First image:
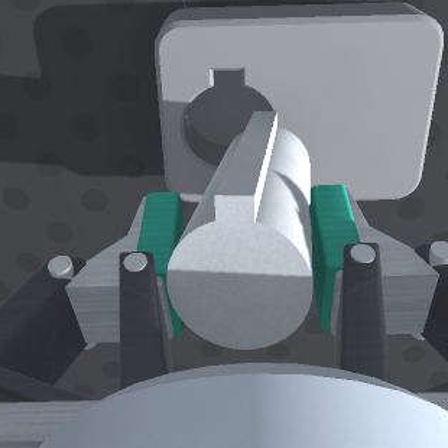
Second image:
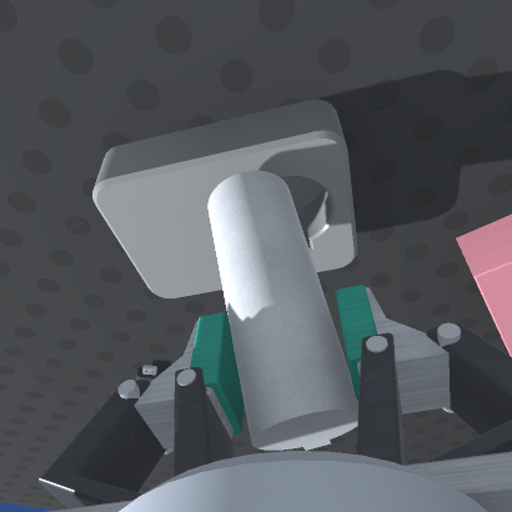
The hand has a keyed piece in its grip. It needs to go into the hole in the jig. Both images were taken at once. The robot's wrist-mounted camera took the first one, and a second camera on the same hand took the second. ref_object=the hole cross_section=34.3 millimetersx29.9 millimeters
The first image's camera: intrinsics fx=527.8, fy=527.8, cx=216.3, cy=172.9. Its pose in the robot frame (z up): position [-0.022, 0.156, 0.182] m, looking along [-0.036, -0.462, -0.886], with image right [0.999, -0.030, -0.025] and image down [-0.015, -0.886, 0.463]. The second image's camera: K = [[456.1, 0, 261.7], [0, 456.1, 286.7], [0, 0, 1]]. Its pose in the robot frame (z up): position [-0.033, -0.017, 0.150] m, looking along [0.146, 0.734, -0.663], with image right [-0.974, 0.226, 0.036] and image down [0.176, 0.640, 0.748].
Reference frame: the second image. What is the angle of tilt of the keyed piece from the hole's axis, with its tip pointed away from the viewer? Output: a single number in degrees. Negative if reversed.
-8
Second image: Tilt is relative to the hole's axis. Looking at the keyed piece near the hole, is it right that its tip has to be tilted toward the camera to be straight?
No
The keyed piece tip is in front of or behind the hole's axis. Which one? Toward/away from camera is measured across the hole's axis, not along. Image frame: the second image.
In front
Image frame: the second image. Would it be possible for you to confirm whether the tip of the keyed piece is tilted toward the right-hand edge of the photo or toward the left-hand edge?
It is tilted toward the left-hand edge.
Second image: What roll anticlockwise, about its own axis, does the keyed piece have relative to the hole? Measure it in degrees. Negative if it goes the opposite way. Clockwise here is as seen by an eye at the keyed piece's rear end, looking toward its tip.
2
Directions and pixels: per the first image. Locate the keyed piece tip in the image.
(266, 166)
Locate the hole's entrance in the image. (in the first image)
(228, 128)
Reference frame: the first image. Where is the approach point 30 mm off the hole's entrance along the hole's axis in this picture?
(227, 170)
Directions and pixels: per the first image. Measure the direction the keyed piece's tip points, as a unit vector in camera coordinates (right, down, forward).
[0.16, -0.31, 0.94]
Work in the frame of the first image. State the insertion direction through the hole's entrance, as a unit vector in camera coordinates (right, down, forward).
[0.02, -0.46, 0.89]
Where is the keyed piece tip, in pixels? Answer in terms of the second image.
(249, 203)
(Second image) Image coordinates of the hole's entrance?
(290, 213)
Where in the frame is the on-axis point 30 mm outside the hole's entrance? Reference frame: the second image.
(298, 274)
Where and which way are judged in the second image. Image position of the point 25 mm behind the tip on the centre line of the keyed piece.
(264, 261)
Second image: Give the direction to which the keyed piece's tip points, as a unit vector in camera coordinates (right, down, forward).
[-0.20, -0.82, 0.54]
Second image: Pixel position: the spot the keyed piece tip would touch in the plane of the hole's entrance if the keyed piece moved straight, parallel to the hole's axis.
(249, 194)
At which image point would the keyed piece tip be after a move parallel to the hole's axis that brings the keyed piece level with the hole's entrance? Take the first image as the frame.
(265, 160)
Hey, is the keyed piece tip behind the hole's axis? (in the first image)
Yes
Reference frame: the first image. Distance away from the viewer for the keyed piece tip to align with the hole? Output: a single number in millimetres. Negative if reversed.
-12
